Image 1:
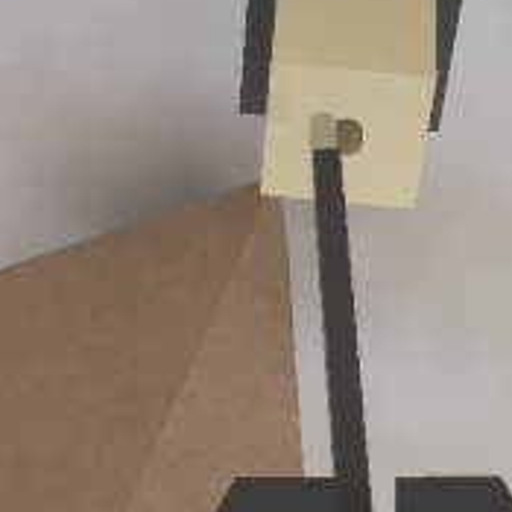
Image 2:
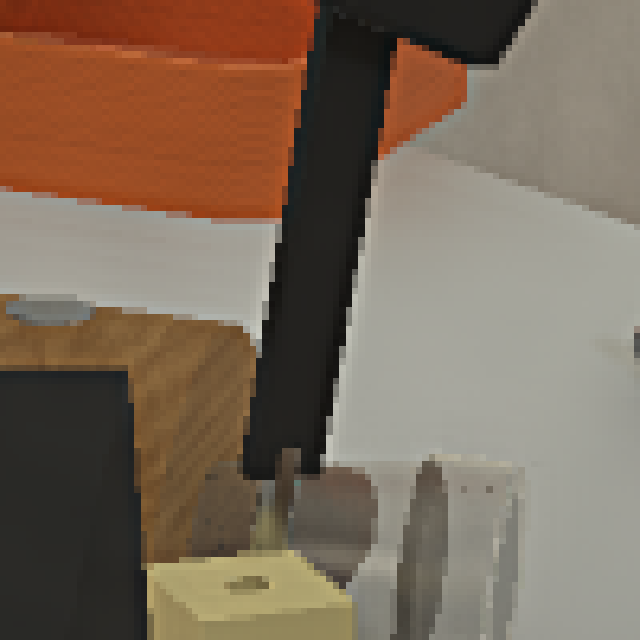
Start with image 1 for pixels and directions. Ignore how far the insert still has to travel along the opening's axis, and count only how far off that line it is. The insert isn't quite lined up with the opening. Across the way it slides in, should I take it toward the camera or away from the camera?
away

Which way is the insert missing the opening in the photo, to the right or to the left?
It's missing it to the left.

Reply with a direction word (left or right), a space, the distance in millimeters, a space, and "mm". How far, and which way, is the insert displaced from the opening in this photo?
left 1.9 mm

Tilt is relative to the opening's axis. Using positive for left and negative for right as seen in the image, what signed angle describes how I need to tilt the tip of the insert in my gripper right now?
-5°

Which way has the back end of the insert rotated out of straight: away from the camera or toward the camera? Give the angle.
Toward the camera, 4°
